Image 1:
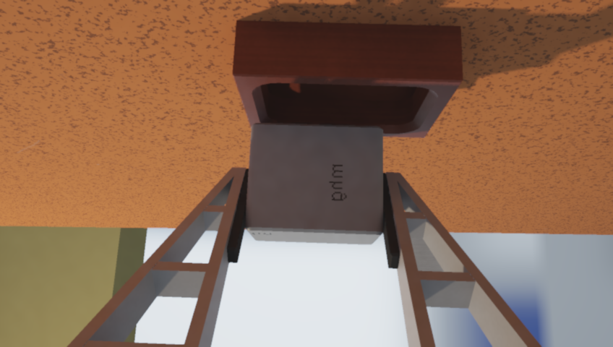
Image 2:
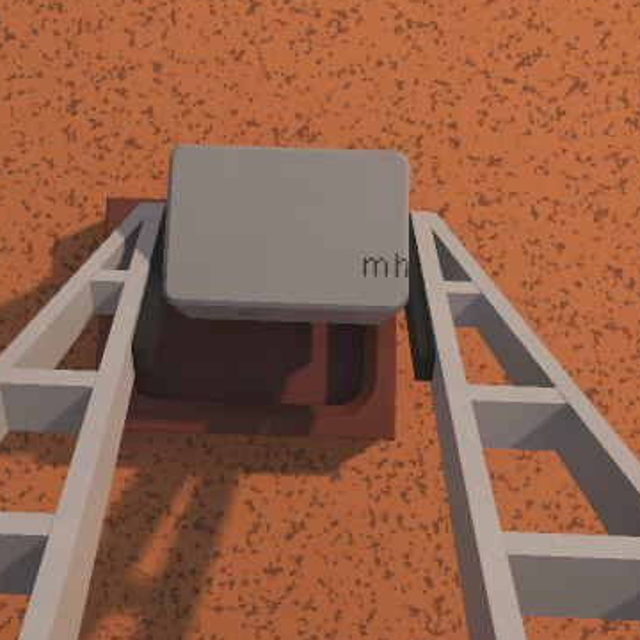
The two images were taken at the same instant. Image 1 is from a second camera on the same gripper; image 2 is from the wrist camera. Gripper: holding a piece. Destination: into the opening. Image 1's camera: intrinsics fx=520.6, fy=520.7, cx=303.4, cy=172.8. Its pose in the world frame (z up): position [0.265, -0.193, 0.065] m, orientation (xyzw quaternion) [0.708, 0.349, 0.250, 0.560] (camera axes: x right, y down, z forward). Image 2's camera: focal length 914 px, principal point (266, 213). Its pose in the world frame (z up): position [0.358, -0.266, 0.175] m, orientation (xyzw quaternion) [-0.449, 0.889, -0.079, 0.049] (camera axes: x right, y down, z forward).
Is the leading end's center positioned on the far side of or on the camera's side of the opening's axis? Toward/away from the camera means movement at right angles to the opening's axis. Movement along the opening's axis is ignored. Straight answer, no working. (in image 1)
far side
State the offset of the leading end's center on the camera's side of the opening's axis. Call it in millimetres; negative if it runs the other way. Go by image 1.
-10
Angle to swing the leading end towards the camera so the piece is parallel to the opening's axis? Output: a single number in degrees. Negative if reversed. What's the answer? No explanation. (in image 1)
0
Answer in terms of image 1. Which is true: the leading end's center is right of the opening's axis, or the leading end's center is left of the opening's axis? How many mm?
left, 7 mm
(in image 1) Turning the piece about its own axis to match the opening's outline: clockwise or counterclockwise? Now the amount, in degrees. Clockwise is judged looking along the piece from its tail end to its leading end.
0 deg
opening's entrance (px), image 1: (341, 111)
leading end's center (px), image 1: (316, 137)
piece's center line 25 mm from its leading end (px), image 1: (314, 225)
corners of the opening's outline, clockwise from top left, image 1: (258, 85), (433, 90), (410, 132), (268, 127)
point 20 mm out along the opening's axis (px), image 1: (340, 184)
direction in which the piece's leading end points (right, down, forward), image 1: [0.04, -0.97, 0.25]
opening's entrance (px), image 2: (247, 315)
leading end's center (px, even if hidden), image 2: (286, 253)
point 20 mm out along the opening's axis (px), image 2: (242, 305)
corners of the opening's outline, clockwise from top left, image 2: (134, 227), (367, 234), (364, 407), (123, 398)
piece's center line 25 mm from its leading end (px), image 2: (286, 229)
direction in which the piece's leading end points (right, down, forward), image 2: [0.02, 0.18, 0.98]
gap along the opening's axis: 4 mm
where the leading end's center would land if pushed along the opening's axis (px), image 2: (285, 257)
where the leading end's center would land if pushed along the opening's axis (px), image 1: (317, 124)
